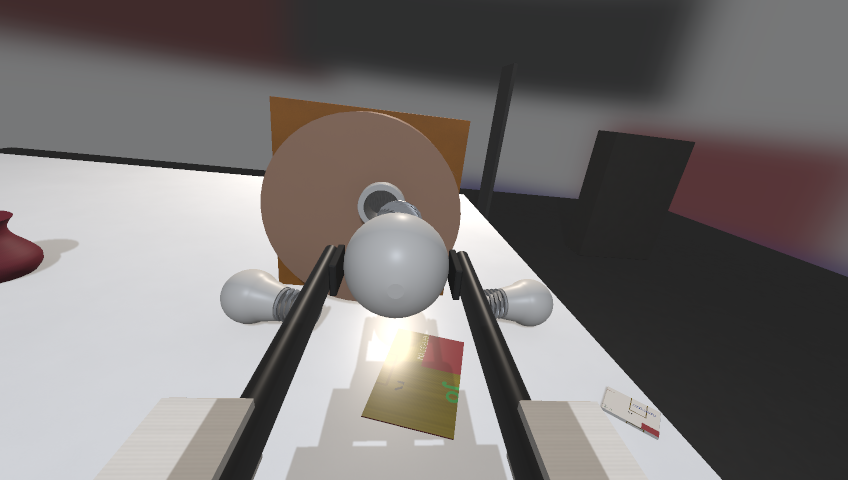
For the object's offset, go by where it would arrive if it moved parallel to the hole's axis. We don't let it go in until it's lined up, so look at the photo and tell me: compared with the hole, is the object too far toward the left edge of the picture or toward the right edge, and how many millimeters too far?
Toward the right edge, 12.0 mm
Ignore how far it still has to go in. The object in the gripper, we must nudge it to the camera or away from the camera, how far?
Away from the camera, 13.3 mm.
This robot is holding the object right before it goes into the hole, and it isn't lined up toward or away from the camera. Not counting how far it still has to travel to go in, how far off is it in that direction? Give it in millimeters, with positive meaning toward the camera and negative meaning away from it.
+13.3 mm
